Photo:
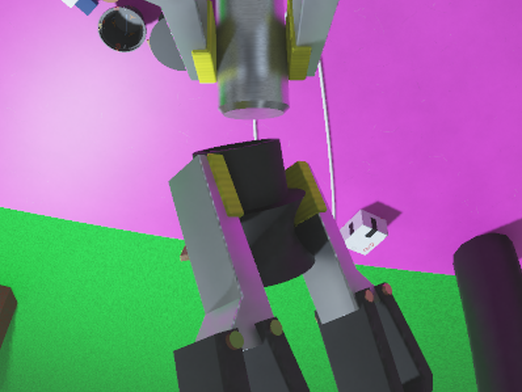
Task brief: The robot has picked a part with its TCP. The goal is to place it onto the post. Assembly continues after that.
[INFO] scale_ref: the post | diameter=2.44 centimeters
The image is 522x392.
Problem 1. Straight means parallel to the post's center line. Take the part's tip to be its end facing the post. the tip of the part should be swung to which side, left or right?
right
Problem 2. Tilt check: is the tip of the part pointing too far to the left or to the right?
left
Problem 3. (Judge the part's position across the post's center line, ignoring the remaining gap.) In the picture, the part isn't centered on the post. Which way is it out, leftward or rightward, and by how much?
Leftward, 6 mm
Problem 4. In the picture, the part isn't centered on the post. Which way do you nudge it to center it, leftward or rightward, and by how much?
Rightward, 6 mm
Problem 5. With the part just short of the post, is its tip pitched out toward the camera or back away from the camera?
Out toward the camera
